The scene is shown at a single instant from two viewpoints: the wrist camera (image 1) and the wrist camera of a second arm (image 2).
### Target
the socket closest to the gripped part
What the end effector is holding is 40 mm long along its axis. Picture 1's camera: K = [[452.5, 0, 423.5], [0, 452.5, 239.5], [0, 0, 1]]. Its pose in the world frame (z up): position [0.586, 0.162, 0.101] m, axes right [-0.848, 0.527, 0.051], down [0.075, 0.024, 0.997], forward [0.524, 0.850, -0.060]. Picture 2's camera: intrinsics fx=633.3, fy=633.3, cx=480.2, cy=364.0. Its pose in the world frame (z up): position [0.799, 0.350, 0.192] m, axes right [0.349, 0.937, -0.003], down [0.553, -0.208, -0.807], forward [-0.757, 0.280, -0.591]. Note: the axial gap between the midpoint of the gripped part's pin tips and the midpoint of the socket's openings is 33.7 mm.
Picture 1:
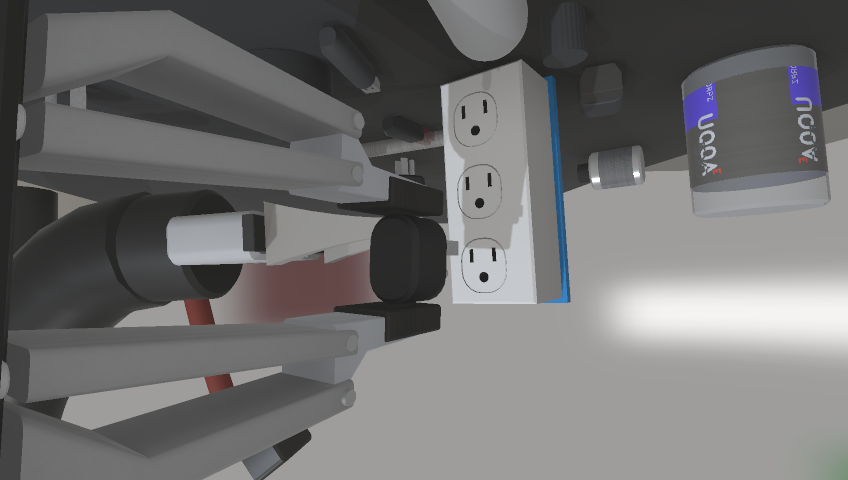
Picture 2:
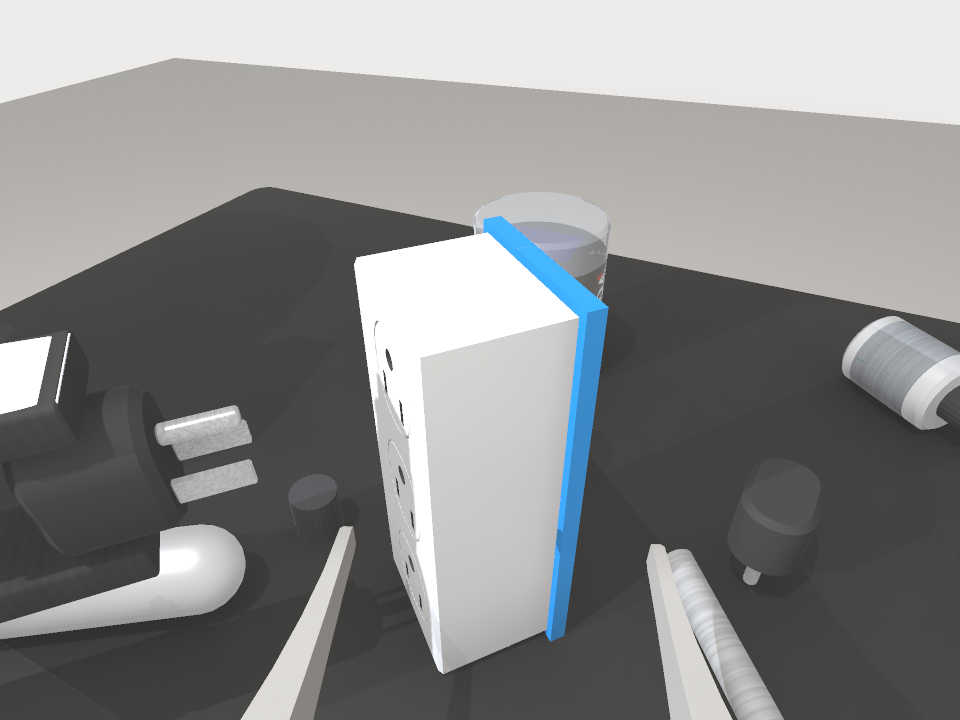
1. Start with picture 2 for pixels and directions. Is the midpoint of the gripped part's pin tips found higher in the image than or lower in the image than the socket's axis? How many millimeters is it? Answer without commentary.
Lower, 3 mm
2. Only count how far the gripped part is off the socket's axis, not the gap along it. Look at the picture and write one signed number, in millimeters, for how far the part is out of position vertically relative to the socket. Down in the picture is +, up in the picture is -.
+3 mm
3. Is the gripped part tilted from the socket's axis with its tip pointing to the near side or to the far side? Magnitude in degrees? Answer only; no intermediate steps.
Near side, 3.4°
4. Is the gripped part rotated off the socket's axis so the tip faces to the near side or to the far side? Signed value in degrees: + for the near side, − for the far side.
3.4
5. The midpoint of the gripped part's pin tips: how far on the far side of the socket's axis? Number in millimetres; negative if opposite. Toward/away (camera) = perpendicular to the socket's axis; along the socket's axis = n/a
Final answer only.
1
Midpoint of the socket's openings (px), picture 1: x=483, y=265
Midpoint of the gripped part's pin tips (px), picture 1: x=444, y=259
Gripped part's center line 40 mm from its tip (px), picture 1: x=391, y=258
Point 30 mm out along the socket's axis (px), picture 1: x=451, y=267
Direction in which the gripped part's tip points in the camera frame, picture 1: [0.53, 0.05, 0.85]
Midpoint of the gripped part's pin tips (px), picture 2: x=246, y=434
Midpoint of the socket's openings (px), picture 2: x=391, y=380
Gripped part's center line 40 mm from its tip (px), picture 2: x=41, y=486
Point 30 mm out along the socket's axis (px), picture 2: x=259, y=414
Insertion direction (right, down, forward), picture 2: [0.91, -0.24, 0.33]
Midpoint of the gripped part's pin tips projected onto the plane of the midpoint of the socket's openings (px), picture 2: x=394, y=394
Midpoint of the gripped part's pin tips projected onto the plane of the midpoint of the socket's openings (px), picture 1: x=480, y=258
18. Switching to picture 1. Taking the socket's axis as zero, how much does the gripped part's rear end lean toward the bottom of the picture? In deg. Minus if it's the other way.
-1.5
